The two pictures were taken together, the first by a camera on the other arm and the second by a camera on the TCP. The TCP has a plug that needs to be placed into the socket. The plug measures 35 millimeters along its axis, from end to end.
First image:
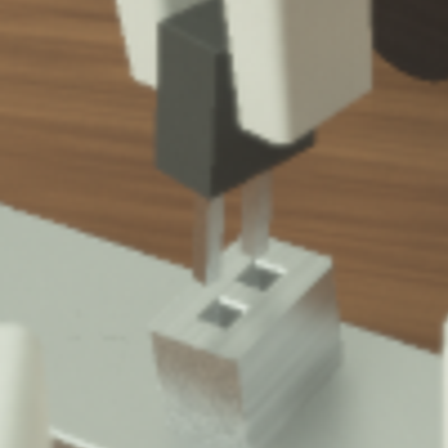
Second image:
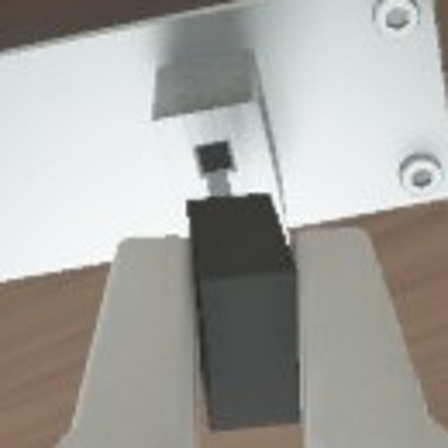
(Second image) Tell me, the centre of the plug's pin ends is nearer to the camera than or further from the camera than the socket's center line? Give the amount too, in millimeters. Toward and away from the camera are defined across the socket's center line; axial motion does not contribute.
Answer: 1 mm further

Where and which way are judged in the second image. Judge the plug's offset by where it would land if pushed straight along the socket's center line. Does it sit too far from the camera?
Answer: Yes.

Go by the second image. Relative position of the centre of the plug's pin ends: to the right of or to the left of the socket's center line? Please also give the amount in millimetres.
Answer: 0 mm

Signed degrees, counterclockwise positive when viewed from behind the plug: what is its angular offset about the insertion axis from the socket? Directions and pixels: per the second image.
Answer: -10

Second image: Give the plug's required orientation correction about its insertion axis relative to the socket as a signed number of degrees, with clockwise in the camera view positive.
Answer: -10°

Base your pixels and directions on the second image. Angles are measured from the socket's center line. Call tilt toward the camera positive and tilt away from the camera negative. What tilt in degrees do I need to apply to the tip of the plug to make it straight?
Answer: +8°
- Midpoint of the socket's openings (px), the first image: x=241, y=293
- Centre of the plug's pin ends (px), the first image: x=230, y=265
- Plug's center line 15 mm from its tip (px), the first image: x=235, y=159
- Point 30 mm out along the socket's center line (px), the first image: x=210, y=85
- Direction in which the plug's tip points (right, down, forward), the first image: [-0.06, 0.81, 0.59]
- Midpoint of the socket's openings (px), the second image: x=221, y=187
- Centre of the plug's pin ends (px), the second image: x=218, y=212
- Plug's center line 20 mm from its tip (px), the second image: x=236, y=286
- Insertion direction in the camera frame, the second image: [-0.05, -0.51, 0.86]
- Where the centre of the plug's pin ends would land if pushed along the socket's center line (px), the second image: x=218, y=192
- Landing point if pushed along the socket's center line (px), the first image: x=235, y=295

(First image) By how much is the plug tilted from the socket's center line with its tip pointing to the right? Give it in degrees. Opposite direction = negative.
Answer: -9

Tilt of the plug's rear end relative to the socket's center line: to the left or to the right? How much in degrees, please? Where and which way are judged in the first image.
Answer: 9 deg right
